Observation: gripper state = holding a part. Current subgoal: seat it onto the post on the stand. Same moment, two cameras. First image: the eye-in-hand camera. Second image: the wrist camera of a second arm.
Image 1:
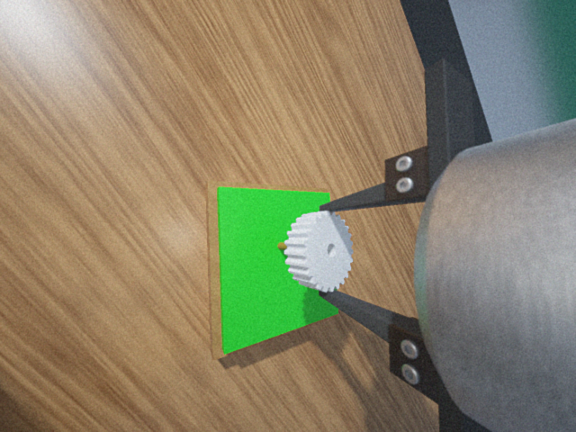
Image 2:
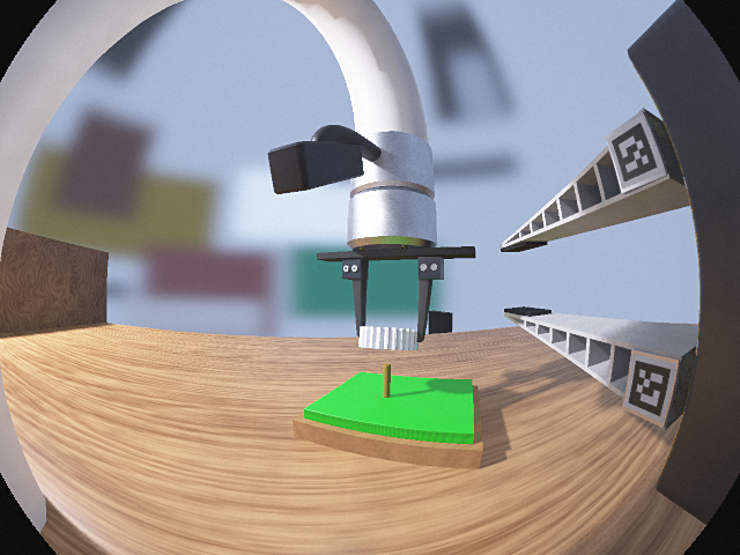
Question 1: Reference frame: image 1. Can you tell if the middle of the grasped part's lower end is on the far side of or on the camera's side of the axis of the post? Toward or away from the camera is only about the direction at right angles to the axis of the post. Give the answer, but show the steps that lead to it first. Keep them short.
Image 1: leading end at (312,249), post at (298,248)
Image 2: leading end at (388,348), post at (386,364)
Let g be the gap along the axis, d the offset away from image 1's camera, and s the offset downward in image 1
s ≈ -0.2 mm
In image 1 it looks 8.9 mm out along the axis: 0.54 g + 0.84 d = 8.9
In image 2 it looks 12.6 mm out along the axis: 0.96 g + 0.24 d - 0.12 s = 12.6
Solving: g = 12.5 mm, d = 2.6 mm
Final answer: far side
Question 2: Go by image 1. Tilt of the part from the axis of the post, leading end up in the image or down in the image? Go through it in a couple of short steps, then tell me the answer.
Leading end at (312,249)
10 mm back along its center line: (324,249)
If it were straight, that would be at (321,250)
The difference has a component of 0.6 px up in the image
At about 1.64 px/mm, that's 0.6 / 1.64 = 0.4 mm
Its tail end leans asin(0.4 / 10) = 2° that way, so its leading end points down in the image
Final answer: down
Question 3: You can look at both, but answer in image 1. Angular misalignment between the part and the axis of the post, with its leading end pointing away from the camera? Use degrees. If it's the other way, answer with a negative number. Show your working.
Leading end at (312,249)
10 mm back along its center line: (324,249)
If it were straight, that would be at (321,250)
The difference has a component of 2.4 px away from the camera
At about 1.27 px/mm, that's 2.4 / 1.27 = 1.9 mm
Its tail end leans asin(1.9 / 10) = 11° that way, so its leading end points towards the camera
Final answer: -11
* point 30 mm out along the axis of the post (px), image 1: (326,251)
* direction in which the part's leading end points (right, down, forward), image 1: [-0.64, 0.09, 0.76]
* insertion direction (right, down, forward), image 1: [-0.49, 0.09, 0.87]
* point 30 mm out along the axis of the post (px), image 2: (387,327)
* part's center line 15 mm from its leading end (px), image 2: (389,330)
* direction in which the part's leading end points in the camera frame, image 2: [-0.07, 0.97, -0.24]
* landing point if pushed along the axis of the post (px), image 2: (388,363)
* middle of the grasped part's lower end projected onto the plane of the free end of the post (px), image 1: (301,248)
